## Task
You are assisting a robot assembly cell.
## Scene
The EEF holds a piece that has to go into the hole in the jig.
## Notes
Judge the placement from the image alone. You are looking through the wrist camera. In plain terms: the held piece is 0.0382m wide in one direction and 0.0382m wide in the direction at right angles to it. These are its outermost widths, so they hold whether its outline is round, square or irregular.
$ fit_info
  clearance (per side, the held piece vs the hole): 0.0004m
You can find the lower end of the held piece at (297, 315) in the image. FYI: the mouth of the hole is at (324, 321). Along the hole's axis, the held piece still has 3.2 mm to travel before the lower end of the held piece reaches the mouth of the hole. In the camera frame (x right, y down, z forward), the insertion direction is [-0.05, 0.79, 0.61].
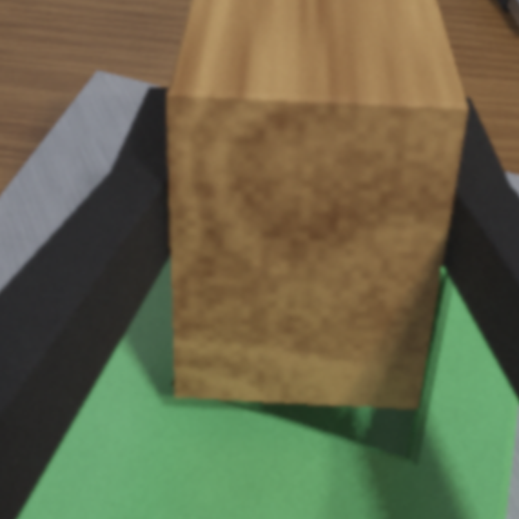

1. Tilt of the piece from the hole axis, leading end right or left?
right

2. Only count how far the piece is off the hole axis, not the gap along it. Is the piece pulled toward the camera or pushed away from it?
pulled

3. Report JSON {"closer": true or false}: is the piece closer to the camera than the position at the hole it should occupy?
{"closer": true}

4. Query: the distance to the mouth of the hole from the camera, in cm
16.9 cm

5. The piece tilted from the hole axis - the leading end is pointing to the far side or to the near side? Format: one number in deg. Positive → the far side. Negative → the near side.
-8.2

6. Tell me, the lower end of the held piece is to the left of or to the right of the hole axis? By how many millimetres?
left, 4.9 mm

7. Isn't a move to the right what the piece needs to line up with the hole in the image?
Yes

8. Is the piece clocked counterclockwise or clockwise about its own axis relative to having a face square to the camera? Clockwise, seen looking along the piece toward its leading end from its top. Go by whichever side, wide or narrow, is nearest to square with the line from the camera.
counterclockwise

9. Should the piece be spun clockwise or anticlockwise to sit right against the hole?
clockwise

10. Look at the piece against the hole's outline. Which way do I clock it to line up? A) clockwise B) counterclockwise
A

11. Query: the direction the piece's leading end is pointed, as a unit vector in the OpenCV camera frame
[-0.03, 0.87, 0.49]

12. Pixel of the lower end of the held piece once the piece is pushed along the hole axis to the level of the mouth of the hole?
(295, 326)
